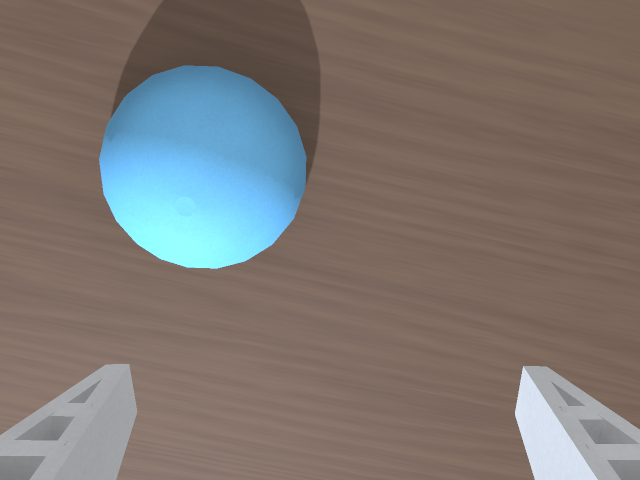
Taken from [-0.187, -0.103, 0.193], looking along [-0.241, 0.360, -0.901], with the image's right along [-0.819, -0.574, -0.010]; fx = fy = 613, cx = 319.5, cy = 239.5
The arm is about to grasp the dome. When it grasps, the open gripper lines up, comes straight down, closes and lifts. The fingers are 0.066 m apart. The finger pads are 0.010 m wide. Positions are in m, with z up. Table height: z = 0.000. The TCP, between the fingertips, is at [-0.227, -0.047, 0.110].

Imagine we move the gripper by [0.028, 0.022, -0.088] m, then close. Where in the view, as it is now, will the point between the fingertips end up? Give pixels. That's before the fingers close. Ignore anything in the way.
[207, 204]

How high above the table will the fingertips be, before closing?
0.021 m

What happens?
It slips out of the fingers as they lift.

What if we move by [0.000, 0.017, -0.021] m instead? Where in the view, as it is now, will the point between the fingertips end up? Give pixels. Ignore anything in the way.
[279, 377]

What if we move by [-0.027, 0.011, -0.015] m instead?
[400, 435]

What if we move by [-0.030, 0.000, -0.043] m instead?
[424, 331]

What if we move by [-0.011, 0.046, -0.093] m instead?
[276, 313]

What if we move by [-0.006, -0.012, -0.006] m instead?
[396, 338]

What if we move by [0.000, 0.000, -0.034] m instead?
[325, 288]
